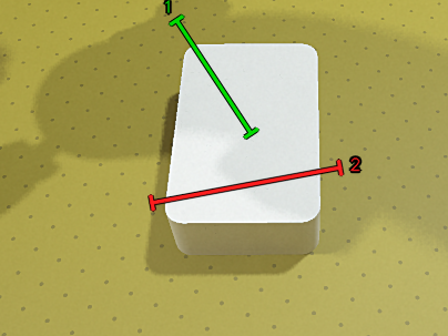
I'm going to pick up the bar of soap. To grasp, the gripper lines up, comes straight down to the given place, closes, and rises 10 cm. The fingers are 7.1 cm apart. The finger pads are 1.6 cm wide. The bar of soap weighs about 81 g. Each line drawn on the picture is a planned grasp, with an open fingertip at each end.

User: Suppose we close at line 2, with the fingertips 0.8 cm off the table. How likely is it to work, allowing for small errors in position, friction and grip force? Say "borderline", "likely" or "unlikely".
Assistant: likely
